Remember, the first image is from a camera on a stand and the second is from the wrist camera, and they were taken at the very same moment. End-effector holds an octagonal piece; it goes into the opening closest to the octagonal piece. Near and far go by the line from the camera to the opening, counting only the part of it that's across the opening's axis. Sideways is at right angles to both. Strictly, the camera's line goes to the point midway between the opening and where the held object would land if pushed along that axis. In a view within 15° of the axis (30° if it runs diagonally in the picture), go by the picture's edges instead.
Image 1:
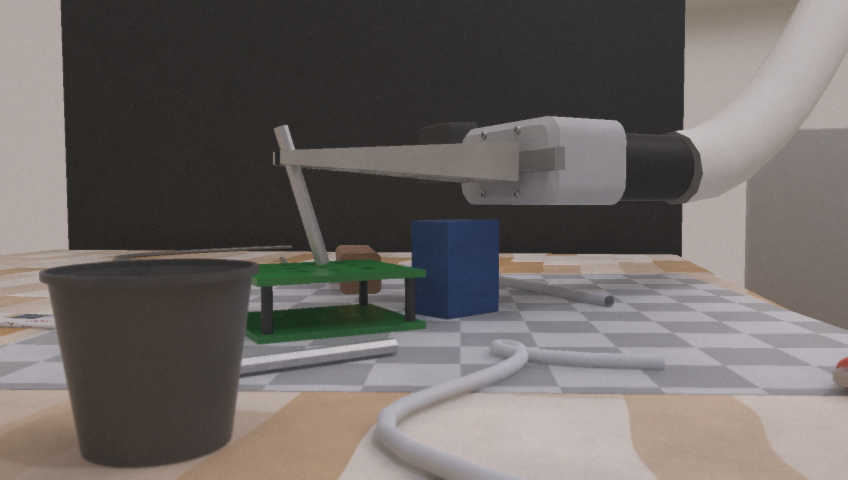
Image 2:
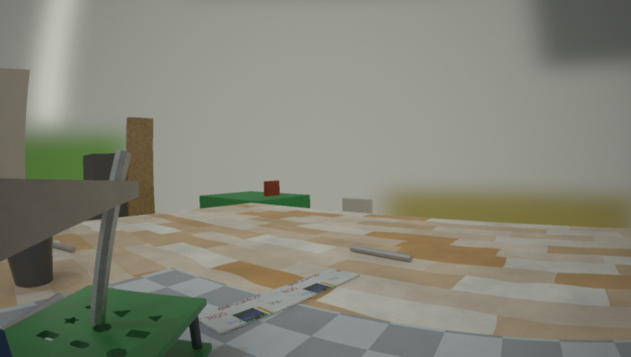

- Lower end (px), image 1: (323, 264)
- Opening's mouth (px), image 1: (322, 266)
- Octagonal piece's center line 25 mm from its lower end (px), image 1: (307, 214)
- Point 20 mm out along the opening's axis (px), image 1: (322, 225)
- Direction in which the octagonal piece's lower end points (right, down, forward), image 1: [0.29, 0.96, 0.04]
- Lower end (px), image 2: (97, 322)
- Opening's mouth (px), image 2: (102, 327)
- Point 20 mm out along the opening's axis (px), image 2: (93, 279)
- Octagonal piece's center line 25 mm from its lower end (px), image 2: (103, 261)
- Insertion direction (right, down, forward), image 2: [0.01, 1.00, 0.04]
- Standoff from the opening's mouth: 1.6 mm
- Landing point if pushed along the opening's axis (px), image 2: (98, 325)
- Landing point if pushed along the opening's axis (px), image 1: (323, 267)
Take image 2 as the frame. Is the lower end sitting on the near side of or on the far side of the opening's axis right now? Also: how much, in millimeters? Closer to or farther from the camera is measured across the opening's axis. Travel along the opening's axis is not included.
2.3 mm to the far side
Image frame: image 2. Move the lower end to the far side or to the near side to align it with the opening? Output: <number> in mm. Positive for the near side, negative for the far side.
2.3
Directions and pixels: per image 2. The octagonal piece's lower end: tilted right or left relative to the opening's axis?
Left
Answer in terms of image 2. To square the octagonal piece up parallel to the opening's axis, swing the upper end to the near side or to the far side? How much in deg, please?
6° to the near side
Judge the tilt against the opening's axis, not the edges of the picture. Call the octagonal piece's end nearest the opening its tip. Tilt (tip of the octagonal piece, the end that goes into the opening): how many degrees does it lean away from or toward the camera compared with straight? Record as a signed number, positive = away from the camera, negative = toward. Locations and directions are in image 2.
-6°
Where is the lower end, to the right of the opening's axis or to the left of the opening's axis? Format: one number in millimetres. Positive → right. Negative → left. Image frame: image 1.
0.1
